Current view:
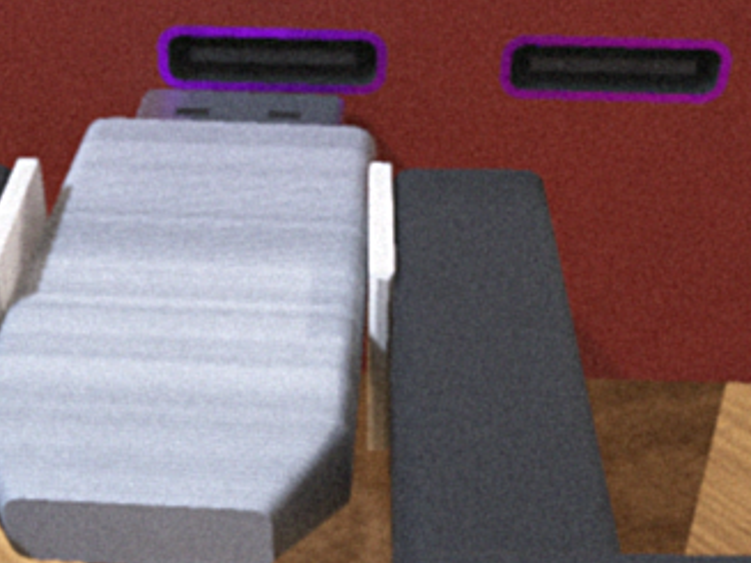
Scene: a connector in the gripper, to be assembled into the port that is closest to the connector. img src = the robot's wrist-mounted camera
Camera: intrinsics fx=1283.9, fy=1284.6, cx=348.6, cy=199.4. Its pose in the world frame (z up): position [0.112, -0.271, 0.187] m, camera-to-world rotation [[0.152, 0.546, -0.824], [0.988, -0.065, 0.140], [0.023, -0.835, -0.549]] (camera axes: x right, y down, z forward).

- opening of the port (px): (272, 60)
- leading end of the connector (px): (245, 111)
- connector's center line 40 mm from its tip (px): (166, 424)
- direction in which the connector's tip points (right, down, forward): [0.06, -0.56, 0.83]
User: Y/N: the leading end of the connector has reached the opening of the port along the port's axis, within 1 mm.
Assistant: yes
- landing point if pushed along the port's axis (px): (245, 108)
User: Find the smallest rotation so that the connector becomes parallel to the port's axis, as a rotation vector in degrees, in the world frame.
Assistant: [0, -1, 3]
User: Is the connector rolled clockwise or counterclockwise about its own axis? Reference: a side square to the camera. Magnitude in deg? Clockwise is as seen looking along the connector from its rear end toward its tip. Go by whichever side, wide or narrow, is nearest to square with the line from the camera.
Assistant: counterclockwise, 14°
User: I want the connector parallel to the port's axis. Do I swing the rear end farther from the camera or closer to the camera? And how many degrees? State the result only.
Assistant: closer, 1°
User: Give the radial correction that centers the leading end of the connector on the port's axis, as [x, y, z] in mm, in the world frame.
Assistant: [0.4, 2.4, 5.0]
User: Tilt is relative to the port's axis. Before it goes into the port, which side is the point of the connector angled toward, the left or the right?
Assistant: It's angled toward the right.
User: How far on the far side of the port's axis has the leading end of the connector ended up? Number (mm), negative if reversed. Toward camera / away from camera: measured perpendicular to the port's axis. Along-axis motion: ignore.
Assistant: 5
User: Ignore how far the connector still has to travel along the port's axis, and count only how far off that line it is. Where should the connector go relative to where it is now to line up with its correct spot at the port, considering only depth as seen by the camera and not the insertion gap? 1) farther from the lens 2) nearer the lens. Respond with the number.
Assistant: 2
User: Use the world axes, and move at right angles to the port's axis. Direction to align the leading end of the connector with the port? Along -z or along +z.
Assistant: +z
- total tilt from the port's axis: 3°
